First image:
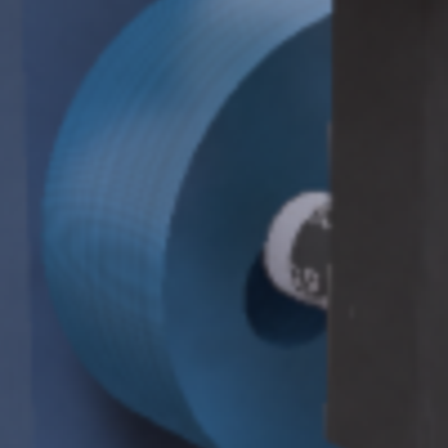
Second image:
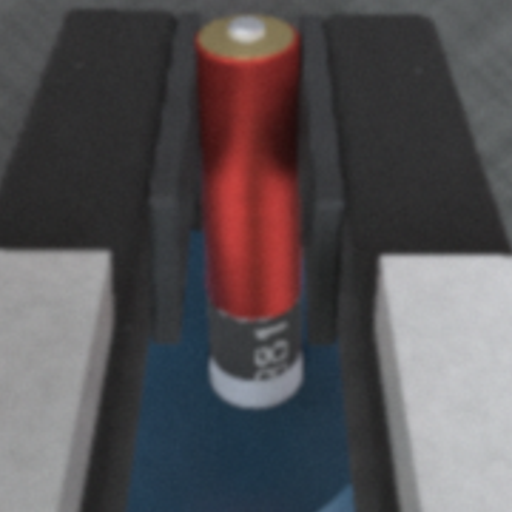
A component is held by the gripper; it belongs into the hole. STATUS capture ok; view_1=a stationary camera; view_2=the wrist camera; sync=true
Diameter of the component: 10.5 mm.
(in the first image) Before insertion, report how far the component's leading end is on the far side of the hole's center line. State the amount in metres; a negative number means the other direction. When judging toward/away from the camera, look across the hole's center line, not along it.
-0.002
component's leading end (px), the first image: (306, 243)
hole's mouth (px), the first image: (295, 289)
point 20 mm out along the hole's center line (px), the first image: (415, 341)
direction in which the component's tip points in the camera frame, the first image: [-0.63, -0.29, 0.72]
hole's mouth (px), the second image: (258, 354)
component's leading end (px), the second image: (256, 375)
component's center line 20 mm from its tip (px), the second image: (252, 233)
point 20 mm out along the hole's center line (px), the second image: (261, 218)
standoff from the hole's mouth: 0.002 m
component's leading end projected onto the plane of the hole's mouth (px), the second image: (256, 385)
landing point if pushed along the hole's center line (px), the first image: (297, 240)
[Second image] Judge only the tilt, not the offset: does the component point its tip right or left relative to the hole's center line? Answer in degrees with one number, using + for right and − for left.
2.5
